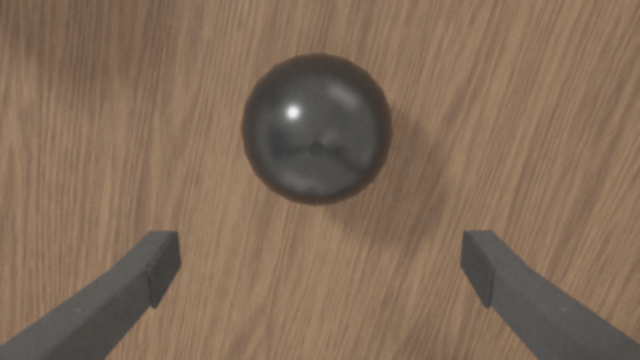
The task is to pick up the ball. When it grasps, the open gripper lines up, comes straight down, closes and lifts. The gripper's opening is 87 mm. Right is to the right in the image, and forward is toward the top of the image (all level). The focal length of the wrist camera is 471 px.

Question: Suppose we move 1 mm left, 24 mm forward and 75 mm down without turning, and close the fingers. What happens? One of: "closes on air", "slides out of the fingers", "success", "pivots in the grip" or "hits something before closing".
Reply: success

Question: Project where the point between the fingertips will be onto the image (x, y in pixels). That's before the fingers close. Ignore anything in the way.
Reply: (319, 123)
